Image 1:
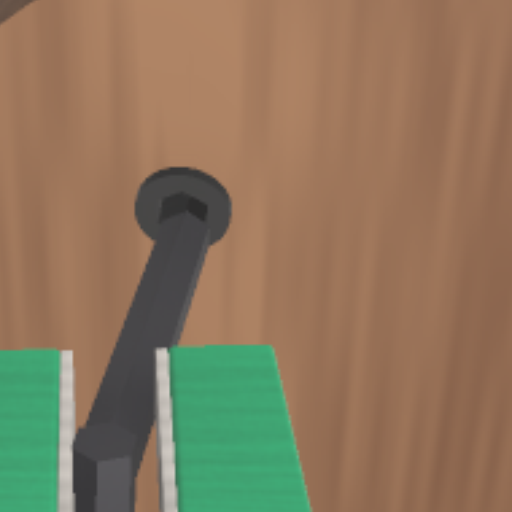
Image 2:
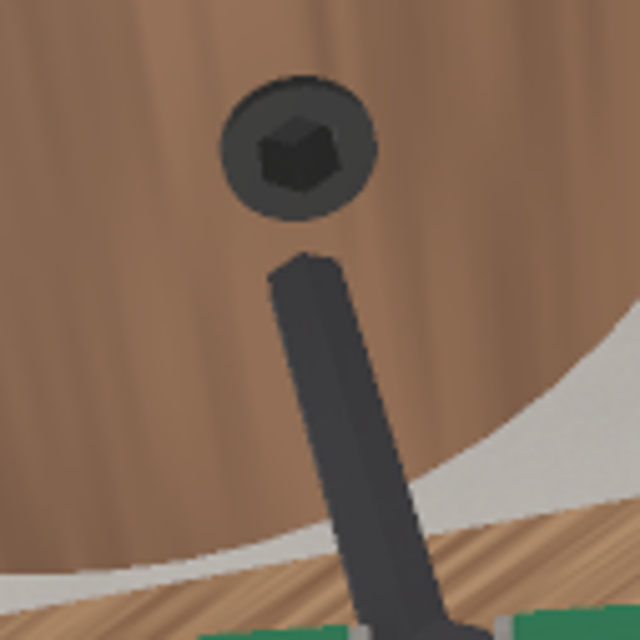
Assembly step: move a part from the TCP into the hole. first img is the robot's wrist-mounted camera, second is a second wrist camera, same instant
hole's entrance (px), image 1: (182, 213)
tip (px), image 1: (186, 233)
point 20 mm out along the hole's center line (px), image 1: (160, 330)
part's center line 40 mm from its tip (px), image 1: (114, 440)
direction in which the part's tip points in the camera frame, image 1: [0.19, -0.37, 0.91]
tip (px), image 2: (304, 277)
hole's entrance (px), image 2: (300, 155)
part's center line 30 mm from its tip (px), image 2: (401, 617)
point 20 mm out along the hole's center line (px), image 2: (341, 309)
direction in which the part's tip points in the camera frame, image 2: [-0.24, -0.68, 0.69]
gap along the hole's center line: 9.0 mm
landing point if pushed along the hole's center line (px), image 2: (287, 210)
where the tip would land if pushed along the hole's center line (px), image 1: (195, 184)
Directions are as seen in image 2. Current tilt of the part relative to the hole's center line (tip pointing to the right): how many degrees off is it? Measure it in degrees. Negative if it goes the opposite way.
-1
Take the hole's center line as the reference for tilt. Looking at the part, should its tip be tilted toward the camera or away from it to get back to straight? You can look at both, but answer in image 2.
away
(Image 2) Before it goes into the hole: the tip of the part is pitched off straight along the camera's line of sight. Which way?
Toward the lens
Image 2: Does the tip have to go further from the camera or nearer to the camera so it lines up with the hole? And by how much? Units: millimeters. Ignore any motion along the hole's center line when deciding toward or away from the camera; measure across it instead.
nearer, 4.3 mm
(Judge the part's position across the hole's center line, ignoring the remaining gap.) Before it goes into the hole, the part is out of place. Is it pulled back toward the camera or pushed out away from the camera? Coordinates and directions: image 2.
Pushed out
